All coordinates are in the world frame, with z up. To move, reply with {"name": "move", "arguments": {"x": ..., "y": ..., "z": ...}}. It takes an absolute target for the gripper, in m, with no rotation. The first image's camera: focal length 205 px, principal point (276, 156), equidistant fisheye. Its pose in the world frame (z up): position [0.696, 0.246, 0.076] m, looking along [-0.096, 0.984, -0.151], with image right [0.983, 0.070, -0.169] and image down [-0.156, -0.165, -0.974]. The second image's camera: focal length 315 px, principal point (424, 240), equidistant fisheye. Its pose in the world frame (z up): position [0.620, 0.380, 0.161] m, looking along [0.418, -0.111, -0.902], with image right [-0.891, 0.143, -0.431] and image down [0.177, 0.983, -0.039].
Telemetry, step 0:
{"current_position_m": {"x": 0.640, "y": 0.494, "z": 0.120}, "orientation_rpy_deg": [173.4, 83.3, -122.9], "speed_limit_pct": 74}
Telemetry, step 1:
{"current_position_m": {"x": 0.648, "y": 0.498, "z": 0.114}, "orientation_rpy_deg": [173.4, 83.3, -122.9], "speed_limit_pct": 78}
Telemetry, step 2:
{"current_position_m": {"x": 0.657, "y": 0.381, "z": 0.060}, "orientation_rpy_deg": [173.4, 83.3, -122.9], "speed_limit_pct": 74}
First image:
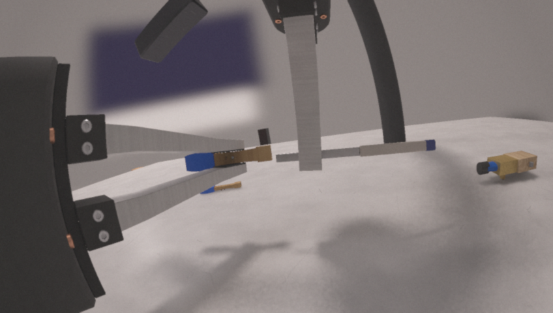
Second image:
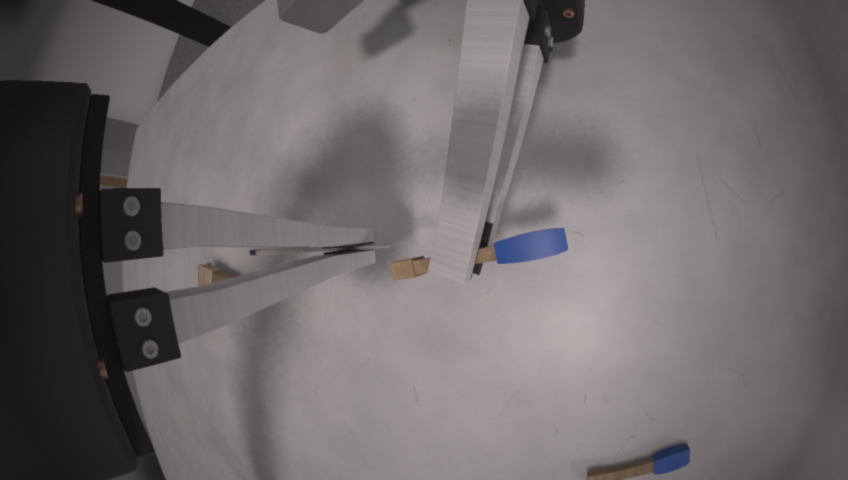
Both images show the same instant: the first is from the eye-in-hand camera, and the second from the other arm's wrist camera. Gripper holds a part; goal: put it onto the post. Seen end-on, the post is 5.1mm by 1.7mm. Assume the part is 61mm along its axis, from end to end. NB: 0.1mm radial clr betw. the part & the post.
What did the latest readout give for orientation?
[173.4, 83.3, -122.9]
